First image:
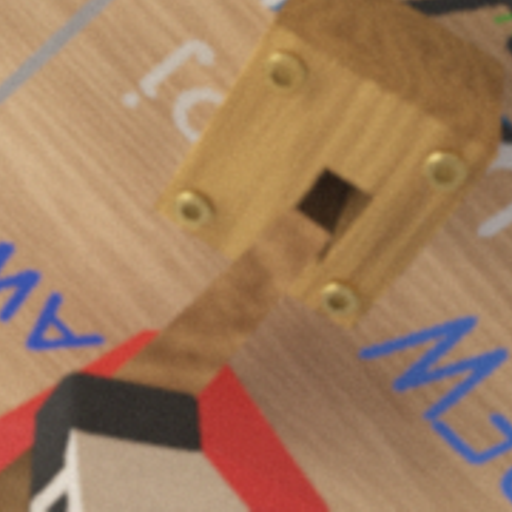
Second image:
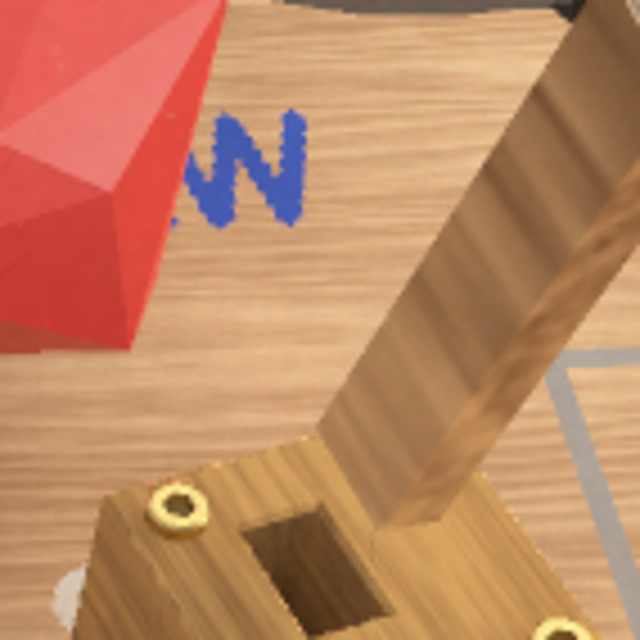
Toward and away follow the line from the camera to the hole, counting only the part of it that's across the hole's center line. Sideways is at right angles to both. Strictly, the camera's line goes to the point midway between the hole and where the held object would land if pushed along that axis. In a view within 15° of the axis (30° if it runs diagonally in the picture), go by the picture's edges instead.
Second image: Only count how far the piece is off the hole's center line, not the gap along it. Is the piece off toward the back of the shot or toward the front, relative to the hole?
Toward the back
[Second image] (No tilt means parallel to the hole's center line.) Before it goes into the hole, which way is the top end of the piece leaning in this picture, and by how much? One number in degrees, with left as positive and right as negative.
-11°
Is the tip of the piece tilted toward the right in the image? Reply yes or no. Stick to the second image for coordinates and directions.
no
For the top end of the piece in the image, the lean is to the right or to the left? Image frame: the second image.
right
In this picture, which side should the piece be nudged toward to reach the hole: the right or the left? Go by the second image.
It should be nudged toward the left.
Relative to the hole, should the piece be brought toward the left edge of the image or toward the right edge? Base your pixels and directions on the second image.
It should be brought toward the left edge.
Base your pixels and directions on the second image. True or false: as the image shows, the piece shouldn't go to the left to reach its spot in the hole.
False
